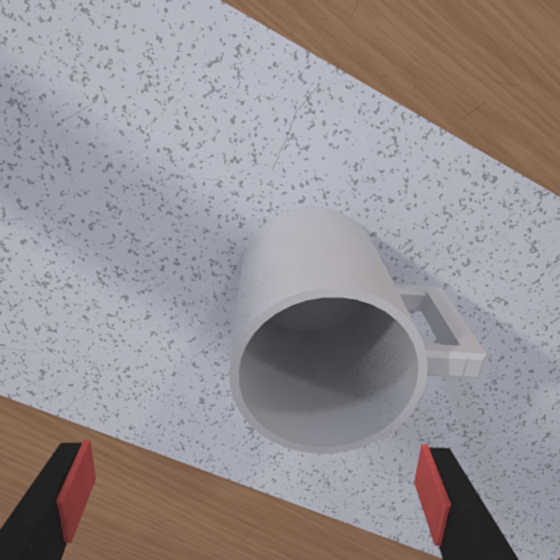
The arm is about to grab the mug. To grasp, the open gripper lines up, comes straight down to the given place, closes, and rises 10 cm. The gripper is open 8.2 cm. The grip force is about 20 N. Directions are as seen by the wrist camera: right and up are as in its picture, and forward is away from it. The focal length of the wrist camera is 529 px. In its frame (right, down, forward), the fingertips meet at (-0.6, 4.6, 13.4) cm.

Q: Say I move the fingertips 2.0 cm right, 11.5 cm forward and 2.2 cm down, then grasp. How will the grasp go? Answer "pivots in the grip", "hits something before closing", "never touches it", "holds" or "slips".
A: never touches it
